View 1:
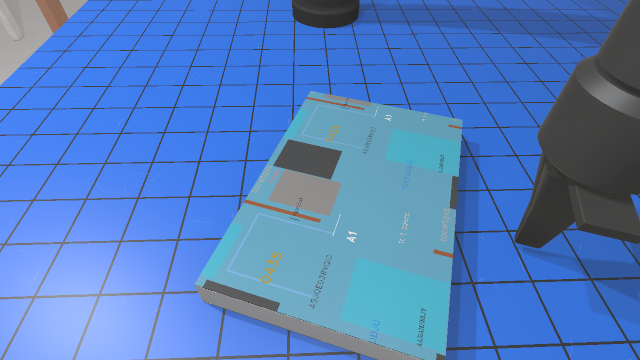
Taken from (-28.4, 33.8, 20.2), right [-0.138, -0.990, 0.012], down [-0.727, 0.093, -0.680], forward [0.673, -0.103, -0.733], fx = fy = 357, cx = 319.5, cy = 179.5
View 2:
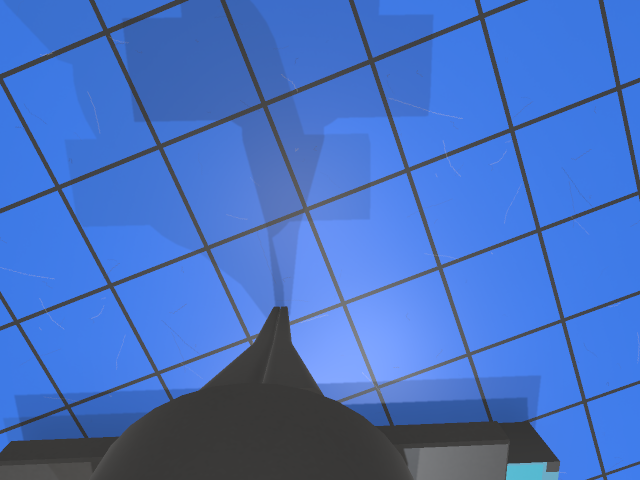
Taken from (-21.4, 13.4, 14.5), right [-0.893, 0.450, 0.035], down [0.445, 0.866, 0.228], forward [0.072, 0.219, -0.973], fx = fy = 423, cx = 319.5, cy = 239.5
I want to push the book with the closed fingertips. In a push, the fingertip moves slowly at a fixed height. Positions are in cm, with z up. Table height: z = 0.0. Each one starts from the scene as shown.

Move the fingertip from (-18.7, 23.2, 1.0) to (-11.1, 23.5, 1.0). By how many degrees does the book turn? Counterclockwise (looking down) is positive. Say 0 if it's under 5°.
16

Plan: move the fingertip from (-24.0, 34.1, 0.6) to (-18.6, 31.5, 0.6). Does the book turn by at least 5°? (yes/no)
no

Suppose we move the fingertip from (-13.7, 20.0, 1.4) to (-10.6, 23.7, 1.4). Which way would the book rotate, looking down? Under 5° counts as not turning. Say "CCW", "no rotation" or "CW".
CCW

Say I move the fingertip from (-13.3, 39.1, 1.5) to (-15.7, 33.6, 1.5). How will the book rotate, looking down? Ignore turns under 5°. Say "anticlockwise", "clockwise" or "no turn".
anticlockwise

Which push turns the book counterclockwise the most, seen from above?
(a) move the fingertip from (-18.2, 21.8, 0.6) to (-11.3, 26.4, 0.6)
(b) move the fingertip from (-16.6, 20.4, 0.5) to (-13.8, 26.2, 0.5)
(a)

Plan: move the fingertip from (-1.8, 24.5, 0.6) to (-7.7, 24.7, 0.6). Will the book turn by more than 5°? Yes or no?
Yes

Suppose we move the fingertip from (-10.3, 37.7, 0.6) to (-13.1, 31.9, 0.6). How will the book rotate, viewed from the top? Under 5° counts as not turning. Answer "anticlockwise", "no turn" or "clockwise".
anticlockwise

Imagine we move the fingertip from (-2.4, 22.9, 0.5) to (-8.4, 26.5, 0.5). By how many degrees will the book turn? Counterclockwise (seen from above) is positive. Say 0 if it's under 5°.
0

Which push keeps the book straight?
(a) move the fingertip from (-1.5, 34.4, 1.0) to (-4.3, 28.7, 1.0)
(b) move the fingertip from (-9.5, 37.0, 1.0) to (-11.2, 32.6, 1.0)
(b)

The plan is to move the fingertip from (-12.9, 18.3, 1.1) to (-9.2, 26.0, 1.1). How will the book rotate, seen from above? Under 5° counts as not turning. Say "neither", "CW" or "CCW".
CCW
